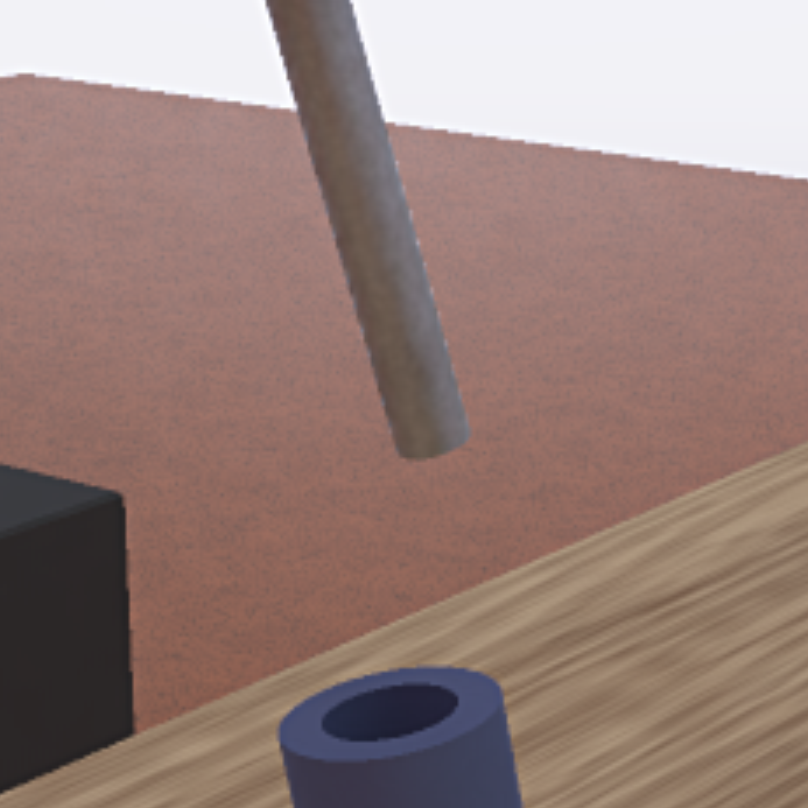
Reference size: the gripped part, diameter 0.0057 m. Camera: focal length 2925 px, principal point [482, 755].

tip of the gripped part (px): [433, 441]
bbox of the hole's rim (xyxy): [321, 684, 458, 741]
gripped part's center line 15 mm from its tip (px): [379, 252]
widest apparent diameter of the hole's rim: 139 px
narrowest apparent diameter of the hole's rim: 52 px
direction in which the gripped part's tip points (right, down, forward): [0.25, 0.84, 0.48]
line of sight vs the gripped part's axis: 67.2°
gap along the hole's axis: 21.2 mm
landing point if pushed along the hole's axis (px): [482, 705]
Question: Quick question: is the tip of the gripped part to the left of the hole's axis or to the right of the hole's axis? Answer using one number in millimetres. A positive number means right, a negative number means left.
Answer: 7.0
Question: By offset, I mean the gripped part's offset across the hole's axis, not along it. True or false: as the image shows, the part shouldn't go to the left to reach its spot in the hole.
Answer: False
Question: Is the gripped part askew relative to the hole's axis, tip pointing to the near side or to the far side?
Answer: far side
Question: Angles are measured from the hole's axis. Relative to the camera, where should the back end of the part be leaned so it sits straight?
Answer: Away from the camera
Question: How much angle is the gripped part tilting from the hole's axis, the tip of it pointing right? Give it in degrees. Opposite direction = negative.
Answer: 5.2
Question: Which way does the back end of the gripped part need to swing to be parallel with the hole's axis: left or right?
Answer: right
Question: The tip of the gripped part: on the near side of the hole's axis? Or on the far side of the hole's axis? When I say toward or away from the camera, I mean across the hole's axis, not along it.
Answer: near side
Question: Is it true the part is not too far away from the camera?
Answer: Yes
